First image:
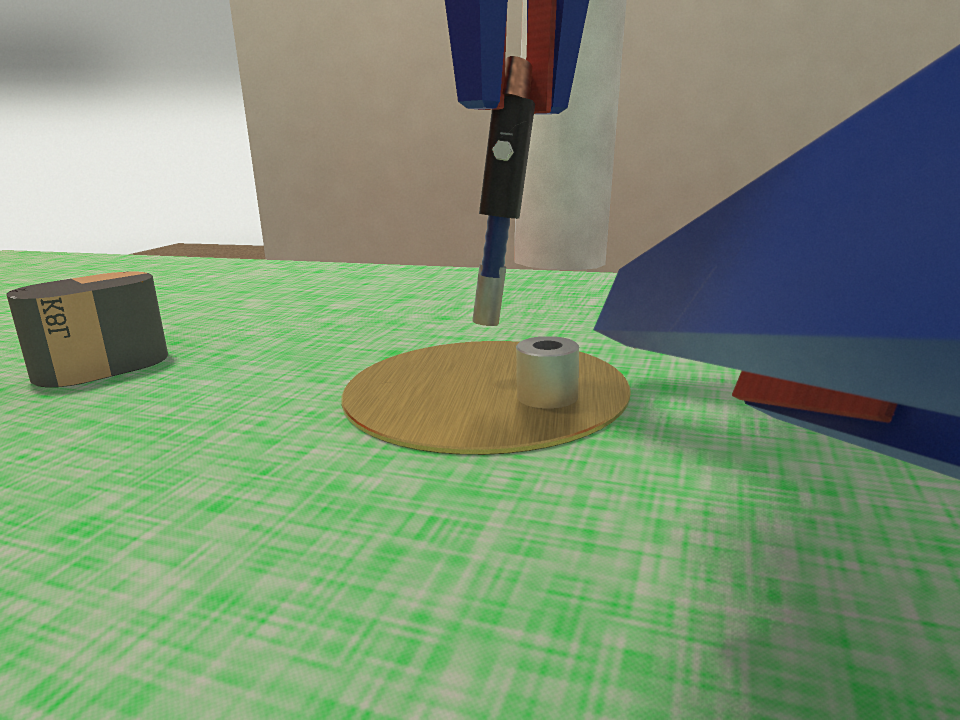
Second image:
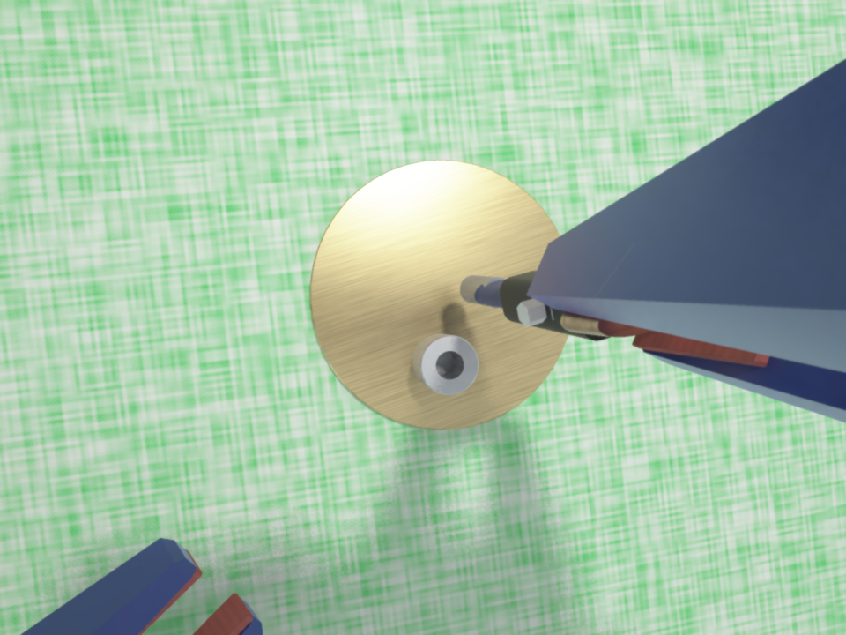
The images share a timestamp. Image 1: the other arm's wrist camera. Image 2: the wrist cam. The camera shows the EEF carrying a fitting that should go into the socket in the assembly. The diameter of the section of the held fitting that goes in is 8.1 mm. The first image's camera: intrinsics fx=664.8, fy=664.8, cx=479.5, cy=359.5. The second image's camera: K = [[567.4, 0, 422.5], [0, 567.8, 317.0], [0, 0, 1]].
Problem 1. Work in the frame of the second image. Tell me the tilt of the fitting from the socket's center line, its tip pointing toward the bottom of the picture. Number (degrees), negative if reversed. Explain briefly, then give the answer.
Tip at (472, 289)
30 mm back along its center line: (521, 295)
If it were straight, that would be at (503, 282)
The difference has a component of 12.6 px toward the bottom of the picture
At about 4.16 px/mm, that's 12.6 / 4.16 = 3.0 mm
Its back end leans asin(3.0 / 30) = 6° that way, so its tip points toward the top of the picture
Final answer: -6

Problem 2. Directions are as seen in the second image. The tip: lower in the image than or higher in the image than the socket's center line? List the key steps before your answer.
Tip at (472, 289), socket at (449, 365)
Gap along the axis ≈ 2.6 mm
Pushed straight in, it lands at (469, 289)
Its miss has a component of 75.7 px toward the top of the picture
Scale that way ≈ 3.39 px/mm
Offset = 75.7 / 3.39 = 22.3 mm
Final answer: Higher

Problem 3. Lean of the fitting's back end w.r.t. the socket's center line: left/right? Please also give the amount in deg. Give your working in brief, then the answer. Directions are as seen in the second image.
Tip at (472, 289)
30 mm back along its center line: (521, 295)
If it were straight, that would be at (503, 282)
The difference has a component of 18.4 px right
At about 3.99 px/mm, that's 18.4 / 3.99 = 4.6 mm
Its back end leans asin(4.6 / 30) = 9° that way, so its tip points left
Final answer: 9 degrees right
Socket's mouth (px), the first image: (547, 345)
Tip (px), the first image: (485, 323)
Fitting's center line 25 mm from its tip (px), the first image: (496, 240)
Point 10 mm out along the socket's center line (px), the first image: (547, 310)
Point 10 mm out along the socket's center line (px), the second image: (457, 368)
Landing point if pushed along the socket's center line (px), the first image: (485, 331)
